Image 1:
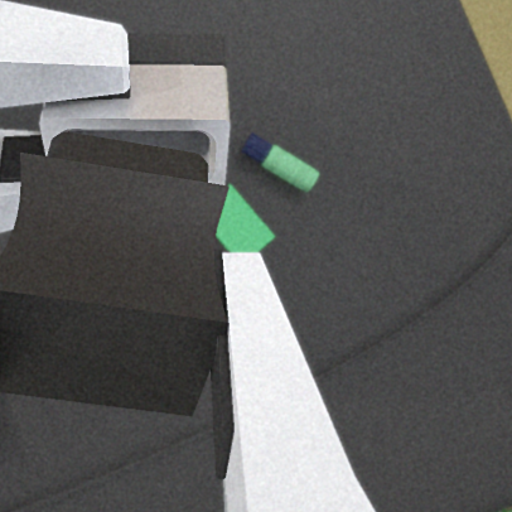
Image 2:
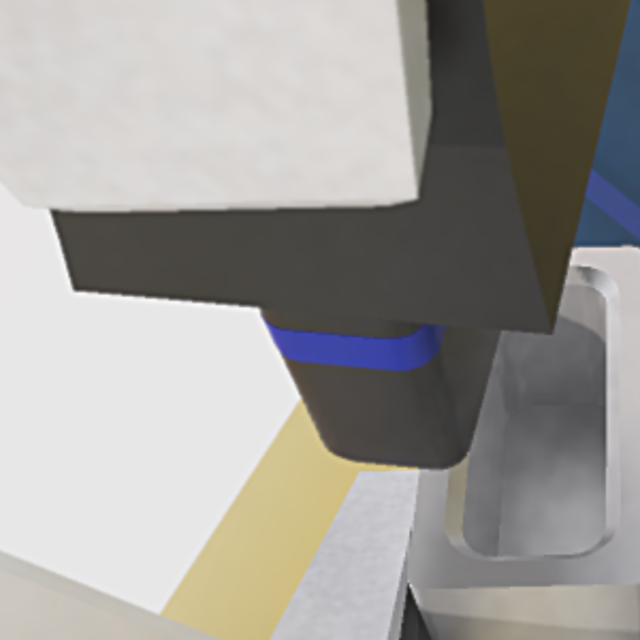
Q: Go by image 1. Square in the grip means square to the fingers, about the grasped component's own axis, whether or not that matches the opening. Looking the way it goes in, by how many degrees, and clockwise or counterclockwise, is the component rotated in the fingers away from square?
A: It's rotated 8.4° clockwise away from square.
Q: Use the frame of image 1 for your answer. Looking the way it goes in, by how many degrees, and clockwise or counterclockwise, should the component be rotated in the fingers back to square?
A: It should be rotated 8.4° counterclockwise back to square.
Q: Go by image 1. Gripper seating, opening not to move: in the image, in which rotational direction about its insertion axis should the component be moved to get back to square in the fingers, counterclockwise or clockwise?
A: Counterclockwise
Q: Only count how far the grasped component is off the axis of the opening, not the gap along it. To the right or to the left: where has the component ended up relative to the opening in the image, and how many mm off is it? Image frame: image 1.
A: To the left, 1.1 mm
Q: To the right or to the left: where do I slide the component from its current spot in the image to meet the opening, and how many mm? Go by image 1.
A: To the right, 1.1 mm
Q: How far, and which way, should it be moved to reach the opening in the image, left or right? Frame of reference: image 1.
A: 1.1 mm right
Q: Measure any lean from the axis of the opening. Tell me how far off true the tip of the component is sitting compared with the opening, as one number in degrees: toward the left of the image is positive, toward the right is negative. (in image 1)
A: -2.7°
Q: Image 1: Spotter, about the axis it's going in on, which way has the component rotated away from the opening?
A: Clockwise
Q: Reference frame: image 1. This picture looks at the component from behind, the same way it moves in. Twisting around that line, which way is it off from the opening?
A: Clockwise.
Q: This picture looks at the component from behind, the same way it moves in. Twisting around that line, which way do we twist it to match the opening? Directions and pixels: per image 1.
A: Counterclockwise.
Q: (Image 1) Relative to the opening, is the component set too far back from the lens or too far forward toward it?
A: Too far forward toward the lens, 5.3 mm.
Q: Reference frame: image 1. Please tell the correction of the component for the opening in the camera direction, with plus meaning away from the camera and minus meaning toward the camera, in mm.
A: +5.3 mm
